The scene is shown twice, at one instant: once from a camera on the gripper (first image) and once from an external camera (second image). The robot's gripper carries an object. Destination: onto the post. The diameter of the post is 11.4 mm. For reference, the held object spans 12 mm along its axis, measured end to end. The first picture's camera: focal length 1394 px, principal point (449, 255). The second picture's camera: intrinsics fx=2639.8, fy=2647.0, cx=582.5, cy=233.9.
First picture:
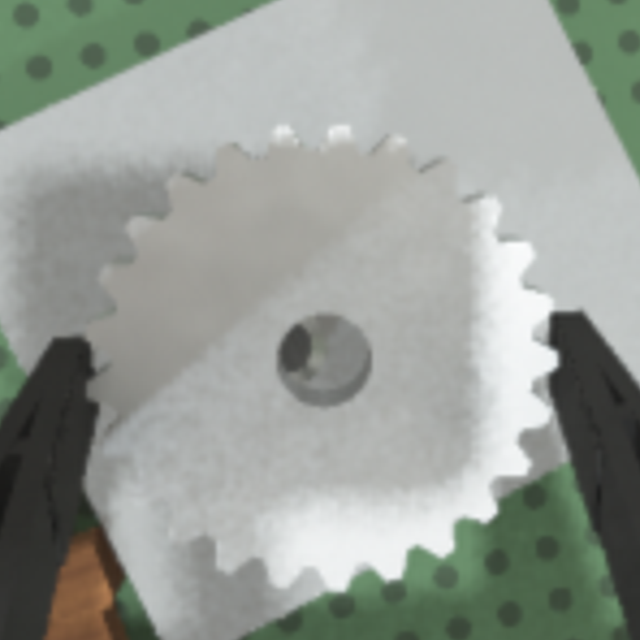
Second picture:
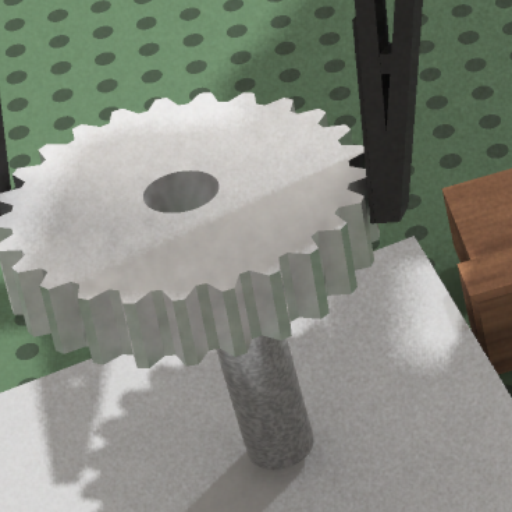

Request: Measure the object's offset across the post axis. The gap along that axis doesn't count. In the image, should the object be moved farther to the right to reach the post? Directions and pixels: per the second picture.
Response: Yes

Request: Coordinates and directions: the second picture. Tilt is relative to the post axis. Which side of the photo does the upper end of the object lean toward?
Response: The right.

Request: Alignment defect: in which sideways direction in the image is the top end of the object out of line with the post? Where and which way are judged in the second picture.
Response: Right

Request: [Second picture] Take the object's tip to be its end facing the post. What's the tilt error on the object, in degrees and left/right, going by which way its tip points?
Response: 4° left

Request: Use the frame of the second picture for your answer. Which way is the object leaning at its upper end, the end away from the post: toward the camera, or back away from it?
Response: Back away from it

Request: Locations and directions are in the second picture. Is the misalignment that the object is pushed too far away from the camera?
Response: Yes
